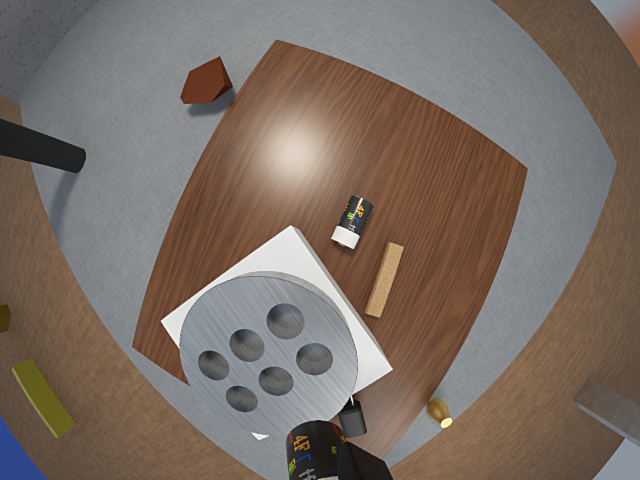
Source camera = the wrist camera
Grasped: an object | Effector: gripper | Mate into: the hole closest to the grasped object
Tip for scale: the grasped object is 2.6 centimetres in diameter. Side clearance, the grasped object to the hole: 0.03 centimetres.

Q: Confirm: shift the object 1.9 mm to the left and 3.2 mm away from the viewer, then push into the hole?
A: Not yet. That move goes the wrong way. Swing the object's tail end 9° to the left and 4° away from the viewer, pivoting on its tip. Shift the object 1.9 mm to the left and 3.2 mm toward the viewer. Then push it straight in.
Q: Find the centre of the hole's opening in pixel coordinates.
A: (314, 359)
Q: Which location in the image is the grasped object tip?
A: (315, 441)
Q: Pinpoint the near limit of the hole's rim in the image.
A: (315, 342)
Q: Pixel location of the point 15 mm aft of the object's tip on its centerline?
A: (320, 463)
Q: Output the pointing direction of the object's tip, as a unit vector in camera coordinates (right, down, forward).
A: [-0.16, 0.07, 0.99]
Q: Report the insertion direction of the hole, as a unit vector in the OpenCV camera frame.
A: [0.00, 0.00, 1.00]
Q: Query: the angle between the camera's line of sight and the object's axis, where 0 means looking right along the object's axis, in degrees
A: 41
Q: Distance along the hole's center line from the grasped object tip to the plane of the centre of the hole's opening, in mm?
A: 82.1 mm
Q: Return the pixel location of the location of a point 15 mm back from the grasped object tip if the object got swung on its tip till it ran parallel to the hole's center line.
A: (314, 465)
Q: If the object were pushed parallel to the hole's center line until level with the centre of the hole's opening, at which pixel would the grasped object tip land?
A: (317, 363)
